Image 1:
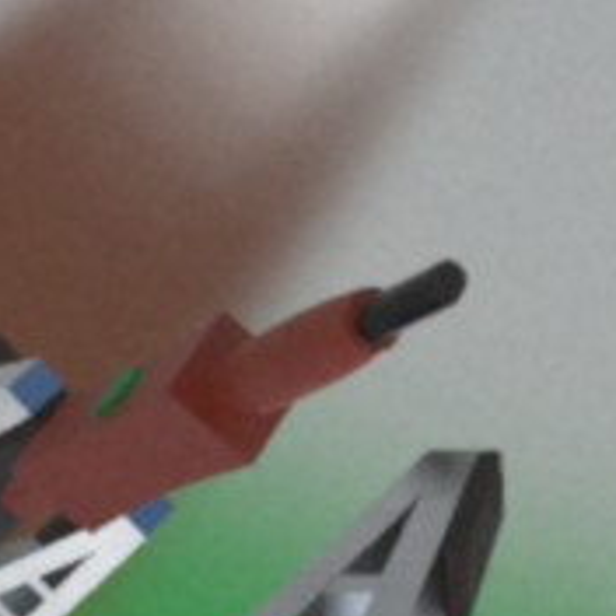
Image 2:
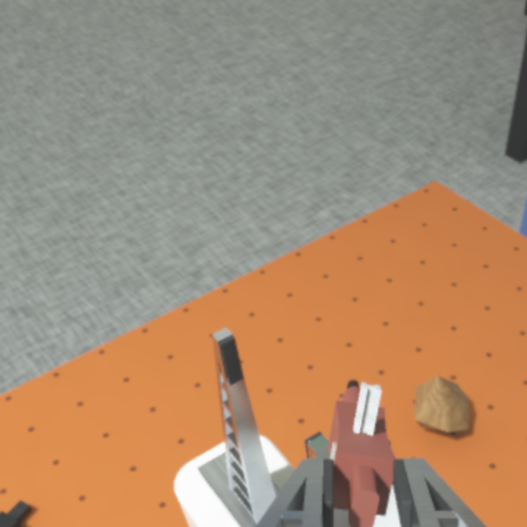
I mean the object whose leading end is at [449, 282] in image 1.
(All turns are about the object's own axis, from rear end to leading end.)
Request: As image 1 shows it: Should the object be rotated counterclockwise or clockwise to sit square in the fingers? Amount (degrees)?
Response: clockwise, 10°

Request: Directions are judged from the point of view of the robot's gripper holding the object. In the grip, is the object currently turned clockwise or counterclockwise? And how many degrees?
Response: clockwise, 10°

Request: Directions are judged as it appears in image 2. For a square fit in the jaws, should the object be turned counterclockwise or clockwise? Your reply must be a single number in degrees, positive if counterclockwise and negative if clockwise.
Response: 10
